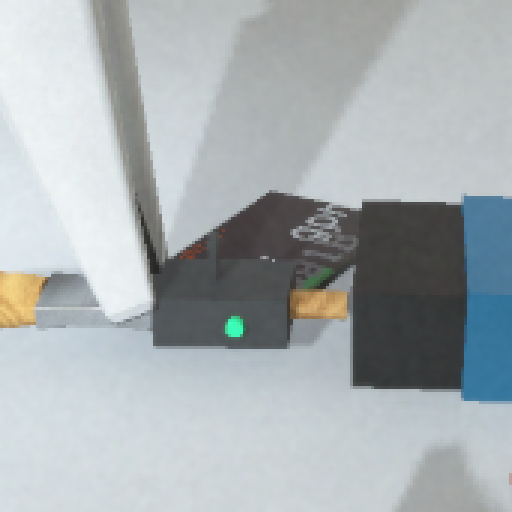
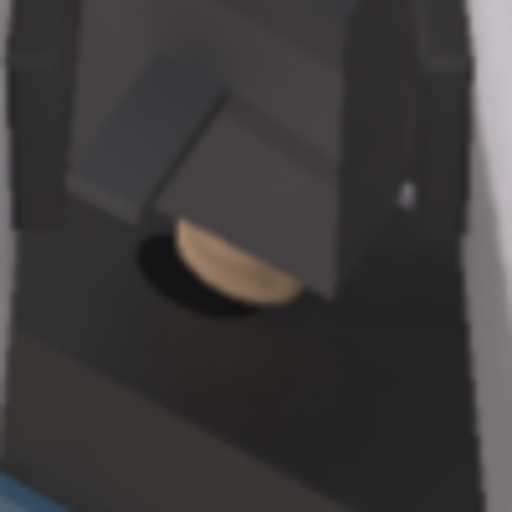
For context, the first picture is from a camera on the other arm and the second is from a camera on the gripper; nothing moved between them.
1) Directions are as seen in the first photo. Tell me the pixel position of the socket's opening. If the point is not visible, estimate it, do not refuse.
[354, 305]

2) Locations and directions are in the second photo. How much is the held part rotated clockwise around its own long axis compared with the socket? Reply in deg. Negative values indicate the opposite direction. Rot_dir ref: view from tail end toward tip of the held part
0

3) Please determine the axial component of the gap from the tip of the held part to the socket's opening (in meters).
0.002 m

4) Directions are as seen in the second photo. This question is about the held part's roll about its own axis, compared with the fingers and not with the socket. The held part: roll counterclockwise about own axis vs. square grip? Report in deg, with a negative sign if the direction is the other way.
-30

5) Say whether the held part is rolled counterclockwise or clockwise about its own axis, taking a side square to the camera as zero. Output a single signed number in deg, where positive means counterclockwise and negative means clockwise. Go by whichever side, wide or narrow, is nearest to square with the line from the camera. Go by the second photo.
-30

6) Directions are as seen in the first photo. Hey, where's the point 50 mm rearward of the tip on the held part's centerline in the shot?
[113, 301]

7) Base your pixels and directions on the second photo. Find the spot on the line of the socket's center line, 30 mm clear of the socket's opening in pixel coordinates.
[194, 3]

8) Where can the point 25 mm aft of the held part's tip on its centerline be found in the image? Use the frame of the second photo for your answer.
[240, 38]

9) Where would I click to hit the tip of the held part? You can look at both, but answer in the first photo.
[347, 305]

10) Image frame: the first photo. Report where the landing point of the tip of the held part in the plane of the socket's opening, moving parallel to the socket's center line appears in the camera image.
[355, 306]

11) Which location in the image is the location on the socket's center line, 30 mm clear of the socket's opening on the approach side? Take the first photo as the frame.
[211, 301]

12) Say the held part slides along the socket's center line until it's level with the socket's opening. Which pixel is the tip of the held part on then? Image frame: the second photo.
[240, 275]

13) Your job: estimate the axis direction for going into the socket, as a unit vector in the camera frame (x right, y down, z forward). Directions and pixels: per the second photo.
[0.04, 0.68, 0.73]

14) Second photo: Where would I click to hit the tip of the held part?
[240, 262]

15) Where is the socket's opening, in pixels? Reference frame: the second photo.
[199, 275]
